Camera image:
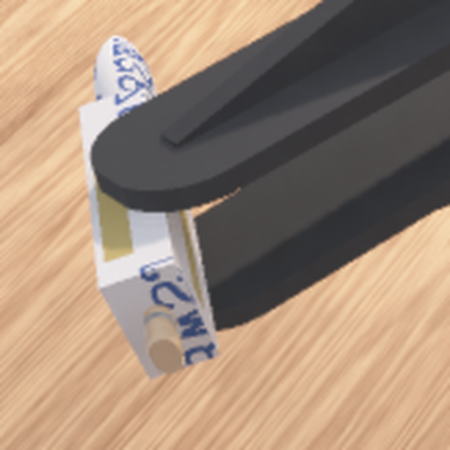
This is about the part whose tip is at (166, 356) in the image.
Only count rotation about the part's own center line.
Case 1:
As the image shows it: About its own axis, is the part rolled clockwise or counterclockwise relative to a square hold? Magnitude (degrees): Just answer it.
7° counterclockwise

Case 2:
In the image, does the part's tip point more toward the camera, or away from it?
toward

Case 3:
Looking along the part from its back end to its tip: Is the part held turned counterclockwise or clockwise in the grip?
clockwise
